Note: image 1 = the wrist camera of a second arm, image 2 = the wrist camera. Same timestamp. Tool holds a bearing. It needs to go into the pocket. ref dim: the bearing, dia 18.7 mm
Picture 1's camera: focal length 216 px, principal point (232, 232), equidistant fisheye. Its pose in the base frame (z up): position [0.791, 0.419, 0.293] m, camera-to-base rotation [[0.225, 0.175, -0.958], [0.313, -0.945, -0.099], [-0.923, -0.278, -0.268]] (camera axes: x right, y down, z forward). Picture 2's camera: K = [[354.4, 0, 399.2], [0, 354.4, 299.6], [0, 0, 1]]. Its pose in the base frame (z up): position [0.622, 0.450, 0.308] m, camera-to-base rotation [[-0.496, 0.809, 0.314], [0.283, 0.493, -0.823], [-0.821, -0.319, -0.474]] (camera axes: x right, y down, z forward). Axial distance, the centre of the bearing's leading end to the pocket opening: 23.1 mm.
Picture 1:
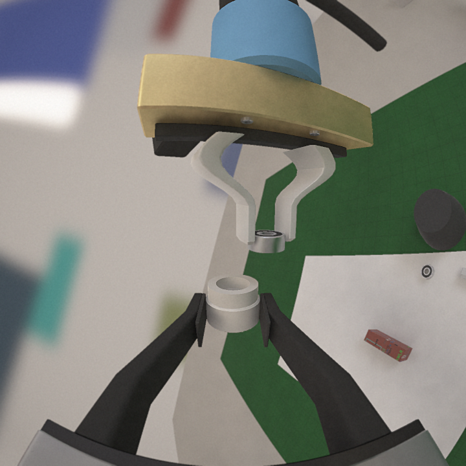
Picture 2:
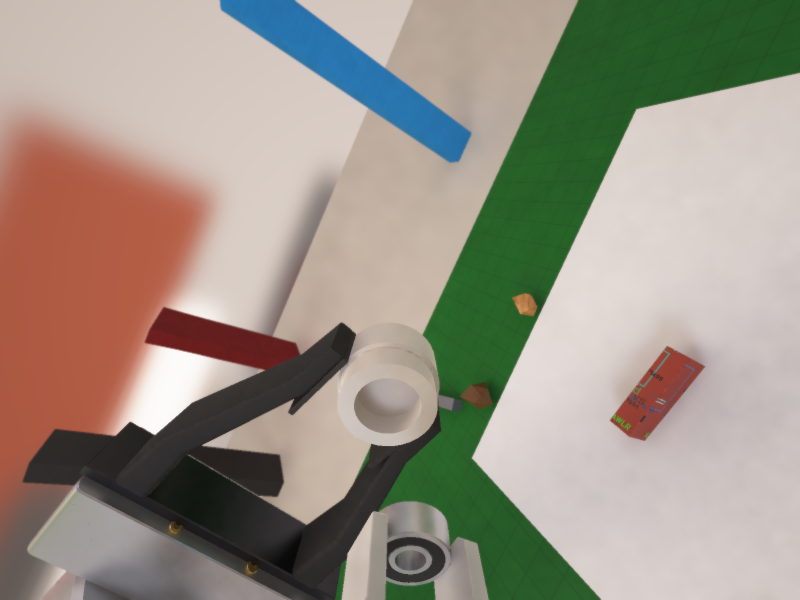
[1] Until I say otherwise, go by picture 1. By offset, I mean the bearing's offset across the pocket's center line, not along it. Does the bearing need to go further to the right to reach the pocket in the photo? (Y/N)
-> N

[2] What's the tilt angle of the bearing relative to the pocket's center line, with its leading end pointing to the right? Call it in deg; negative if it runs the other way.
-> 0

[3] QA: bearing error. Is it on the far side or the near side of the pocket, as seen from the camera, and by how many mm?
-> Near side, 8.1 mm

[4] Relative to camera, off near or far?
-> Near
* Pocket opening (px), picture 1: (232, 283)
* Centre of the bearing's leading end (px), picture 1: (266, 247)
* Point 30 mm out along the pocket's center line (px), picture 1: (232, 231)
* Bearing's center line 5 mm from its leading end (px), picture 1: (266, 238)
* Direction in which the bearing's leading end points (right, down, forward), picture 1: [0.00, 0.98, 0.19]
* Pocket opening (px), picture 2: (387, 406)
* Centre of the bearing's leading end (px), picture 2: (409, 528)
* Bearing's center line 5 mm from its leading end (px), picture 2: (410, 549)
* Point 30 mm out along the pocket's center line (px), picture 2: (383, 499)
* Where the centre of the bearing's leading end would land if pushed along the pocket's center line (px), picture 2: (407, 455)
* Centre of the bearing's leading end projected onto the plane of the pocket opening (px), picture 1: (264, 289)

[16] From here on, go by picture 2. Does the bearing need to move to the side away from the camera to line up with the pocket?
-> No

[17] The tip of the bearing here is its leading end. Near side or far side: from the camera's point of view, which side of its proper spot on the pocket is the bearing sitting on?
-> Far side
